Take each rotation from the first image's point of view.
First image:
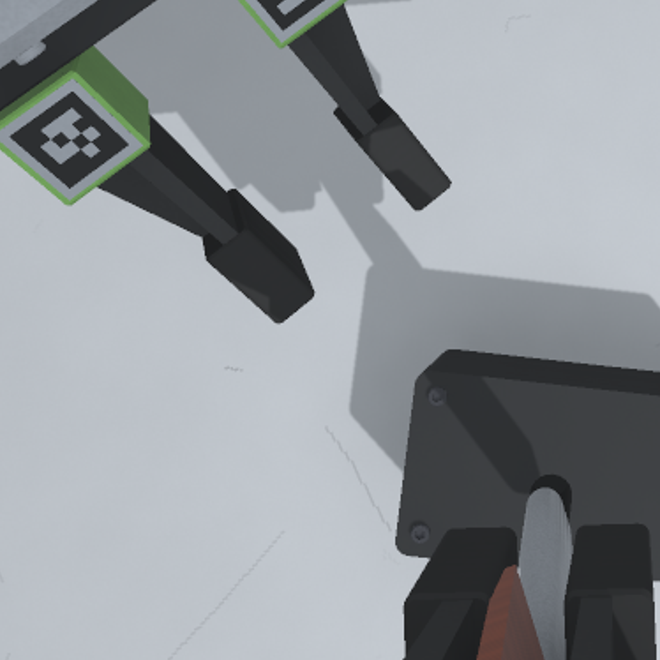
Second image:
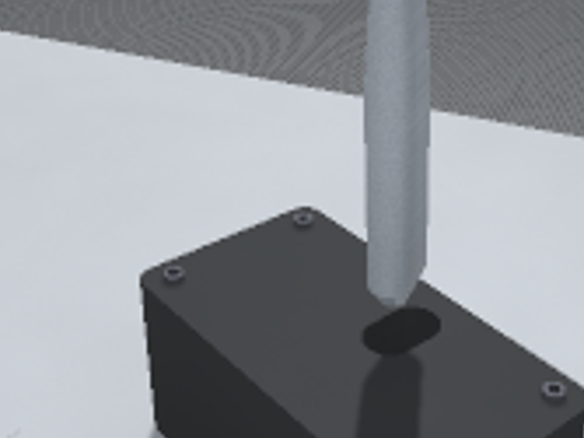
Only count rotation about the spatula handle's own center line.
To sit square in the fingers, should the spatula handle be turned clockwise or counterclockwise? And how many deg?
clockwise, 16 degrees
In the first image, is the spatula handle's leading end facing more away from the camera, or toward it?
away
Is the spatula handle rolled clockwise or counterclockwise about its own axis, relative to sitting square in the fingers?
counterclockwise
